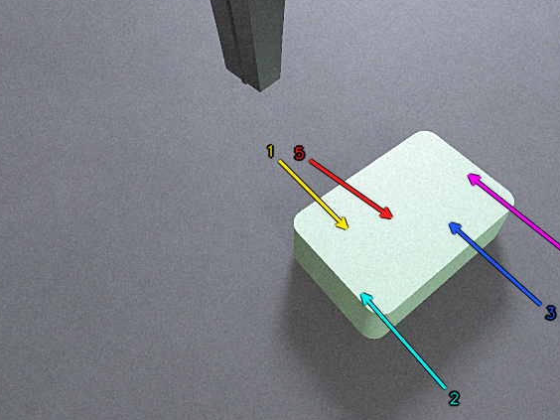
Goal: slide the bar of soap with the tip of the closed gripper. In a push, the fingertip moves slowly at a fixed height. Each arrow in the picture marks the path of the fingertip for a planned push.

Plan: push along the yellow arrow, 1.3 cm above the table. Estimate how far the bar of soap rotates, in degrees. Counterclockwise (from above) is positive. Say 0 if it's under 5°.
19
